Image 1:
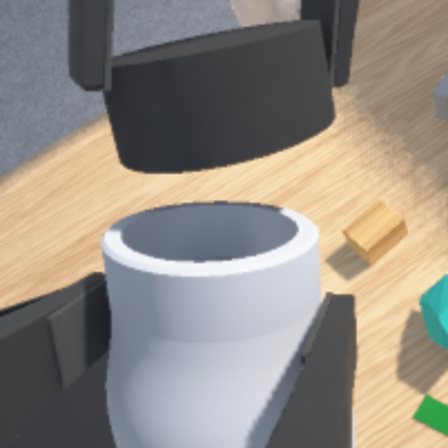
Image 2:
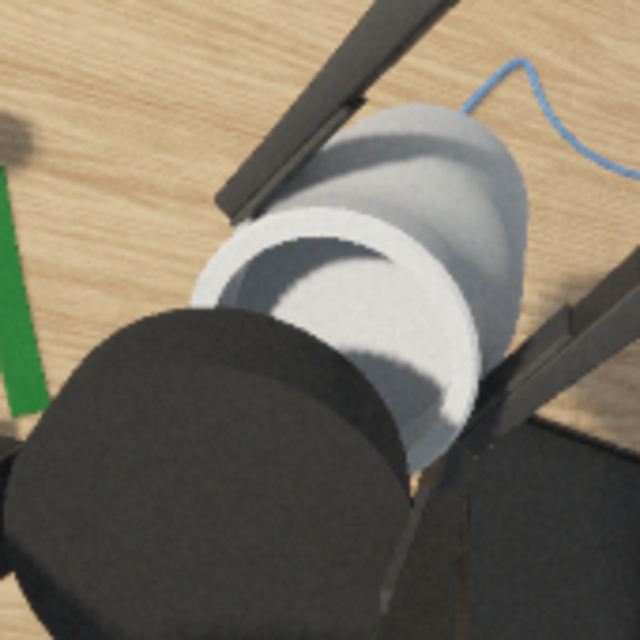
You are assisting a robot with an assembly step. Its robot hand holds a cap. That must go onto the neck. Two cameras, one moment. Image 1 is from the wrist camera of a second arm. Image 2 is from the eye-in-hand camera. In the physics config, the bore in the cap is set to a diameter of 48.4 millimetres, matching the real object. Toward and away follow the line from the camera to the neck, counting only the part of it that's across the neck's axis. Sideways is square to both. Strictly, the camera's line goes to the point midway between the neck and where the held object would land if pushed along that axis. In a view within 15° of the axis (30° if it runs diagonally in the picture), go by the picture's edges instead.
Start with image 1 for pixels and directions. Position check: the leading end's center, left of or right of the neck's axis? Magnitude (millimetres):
Right, 5.3 mm
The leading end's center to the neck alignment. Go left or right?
Left
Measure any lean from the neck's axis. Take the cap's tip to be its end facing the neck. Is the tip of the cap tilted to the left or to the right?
The tip is tilted to the right.
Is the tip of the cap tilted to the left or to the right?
The tip is tilted to the right.
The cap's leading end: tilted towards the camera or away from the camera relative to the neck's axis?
Away
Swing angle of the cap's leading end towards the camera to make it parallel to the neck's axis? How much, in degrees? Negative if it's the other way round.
+4
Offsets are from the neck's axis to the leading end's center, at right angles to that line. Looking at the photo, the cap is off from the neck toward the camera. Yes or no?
No
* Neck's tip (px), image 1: (209, 229)
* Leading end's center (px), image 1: (227, 134)
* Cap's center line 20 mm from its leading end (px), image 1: (209, 51)
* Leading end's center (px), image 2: (225, 480)
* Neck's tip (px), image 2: (327, 358)
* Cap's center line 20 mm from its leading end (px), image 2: (211, 551)
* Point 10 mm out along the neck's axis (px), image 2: (312, 380)
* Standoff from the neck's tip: 17.5 mm
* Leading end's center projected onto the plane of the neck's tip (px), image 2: (257, 433)
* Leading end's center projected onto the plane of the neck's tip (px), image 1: (230, 206)
